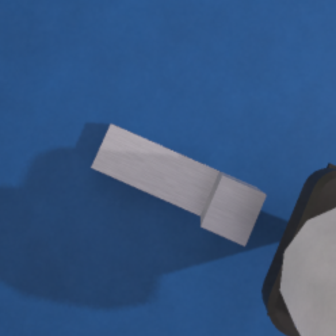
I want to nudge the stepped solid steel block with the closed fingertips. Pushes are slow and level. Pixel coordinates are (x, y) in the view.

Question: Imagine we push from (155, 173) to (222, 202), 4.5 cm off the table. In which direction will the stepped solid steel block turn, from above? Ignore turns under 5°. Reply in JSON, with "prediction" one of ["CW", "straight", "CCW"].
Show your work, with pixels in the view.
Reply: In the view, it goes mostly right.
The center of mass is at (205, 192).
The push's line passes through the center of mass.
Pushing right, through the center of mass, slides it with almost no turn.
Answer: {"prediction": "straight"}
